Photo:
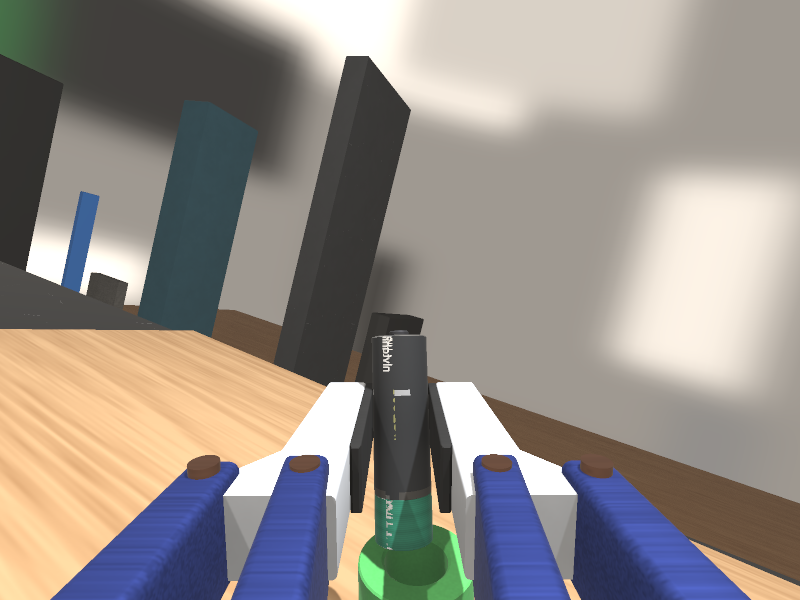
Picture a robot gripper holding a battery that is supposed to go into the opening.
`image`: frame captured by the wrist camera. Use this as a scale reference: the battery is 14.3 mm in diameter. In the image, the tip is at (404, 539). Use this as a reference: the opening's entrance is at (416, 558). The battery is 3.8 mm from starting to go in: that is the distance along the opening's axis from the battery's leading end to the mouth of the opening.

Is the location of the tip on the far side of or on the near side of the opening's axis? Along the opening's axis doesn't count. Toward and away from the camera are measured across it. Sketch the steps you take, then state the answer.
Tip at (404, 539), opening at (416, 558)
Gap along the axis ≈ 3.8 mm
Pushed straight in, it lands at (404, 553)
Its miss has a component of 4.9 px to the far side
Scale that way ≈ 2.95 px/mm
Offset = 4.9 / 2.95 = 1.7 mm
=> far side

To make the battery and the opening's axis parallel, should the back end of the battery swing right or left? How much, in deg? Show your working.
Tip at (404, 539)
50 mm back along its center line: (398, 336)
If it were straight, that would be at (404, 340)
The difference has a component of 6.6 px left
At about 4.05 px/mm, that's 6.6 / 4.05 = 1.6 mm
Its back end leans asin(1.6 / 50) = 2° that way, so its tip points right
=> 2 degrees right

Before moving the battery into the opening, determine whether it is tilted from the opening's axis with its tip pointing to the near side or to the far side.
near side

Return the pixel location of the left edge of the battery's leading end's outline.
(375, 539)

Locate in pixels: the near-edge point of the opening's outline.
(416, 583)

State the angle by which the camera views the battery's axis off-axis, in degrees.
68

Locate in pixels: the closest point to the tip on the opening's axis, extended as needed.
(416, 544)

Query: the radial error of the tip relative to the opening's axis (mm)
3.4
